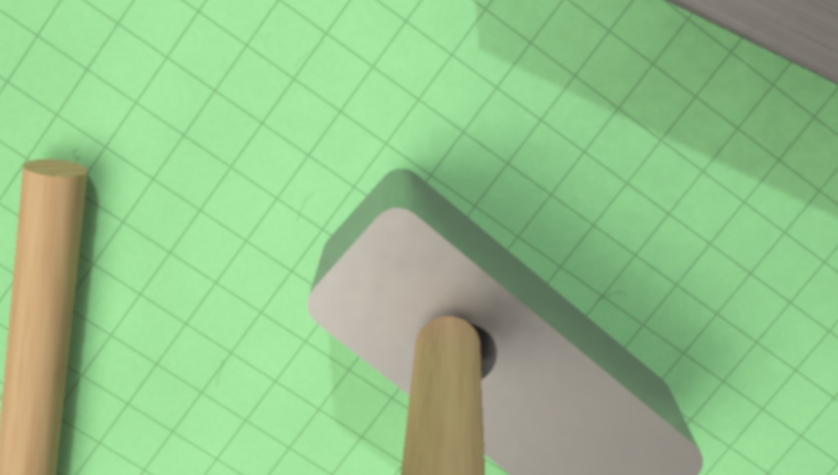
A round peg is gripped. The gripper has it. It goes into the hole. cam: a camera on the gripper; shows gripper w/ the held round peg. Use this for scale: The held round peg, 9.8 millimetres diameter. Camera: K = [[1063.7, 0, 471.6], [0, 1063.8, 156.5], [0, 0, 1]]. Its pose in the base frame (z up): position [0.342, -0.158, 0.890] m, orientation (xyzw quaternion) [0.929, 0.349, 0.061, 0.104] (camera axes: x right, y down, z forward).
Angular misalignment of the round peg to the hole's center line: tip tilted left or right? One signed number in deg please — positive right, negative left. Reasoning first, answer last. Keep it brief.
Tip at (447, 346)
30 mm back along its center line: (444, 440)
If it were straight, that would be at (451, 445)
The difference has a component of 7.4 px left
At about 8.09 px/mm, that's 7.4 / 8.09 = 0.9 mm
Its tail end leans asin(0.9 / 30) = 2° that way, so its tip points right
So: 2
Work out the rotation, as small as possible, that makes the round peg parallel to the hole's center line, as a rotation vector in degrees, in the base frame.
[0, 2, 0]
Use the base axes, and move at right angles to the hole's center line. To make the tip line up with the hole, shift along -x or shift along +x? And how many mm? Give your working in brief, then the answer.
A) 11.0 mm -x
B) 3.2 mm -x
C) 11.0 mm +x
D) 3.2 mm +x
Move right ≈ 2.4 mm, along [0.71, 0.70, 0.00]
Move farther from the camera ≈ 2.1 mm, along [0.70, -0.71, 0.00]
x: 2.4 × 0.71 + 2.1 × 0.7 = 3.2 mm
So: D
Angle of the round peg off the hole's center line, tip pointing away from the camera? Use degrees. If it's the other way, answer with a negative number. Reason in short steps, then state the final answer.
If it were straight, the round peg would be seen about 24° from end-on
It's seen about 22° from end-on
Its tail end leans 24 - 22 = 2° closer to the camera, so its tip points farther from the camera
So: 2
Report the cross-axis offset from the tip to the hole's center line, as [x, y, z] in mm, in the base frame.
[3.2, 0.2, 0.0]
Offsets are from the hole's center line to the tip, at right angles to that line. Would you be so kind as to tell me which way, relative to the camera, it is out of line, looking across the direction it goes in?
Toward the camera
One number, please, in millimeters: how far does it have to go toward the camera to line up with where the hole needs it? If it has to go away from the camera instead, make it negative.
-2.1 mm
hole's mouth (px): (463, 354)
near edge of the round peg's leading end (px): (445, 316)
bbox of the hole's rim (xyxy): [430, 323, 497, 384]
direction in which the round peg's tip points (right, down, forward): [-0.01, -0.21, 0.98]
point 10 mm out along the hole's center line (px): (466, 383)
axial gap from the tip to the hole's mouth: 1.5 mm
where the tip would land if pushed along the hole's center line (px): (447, 342)
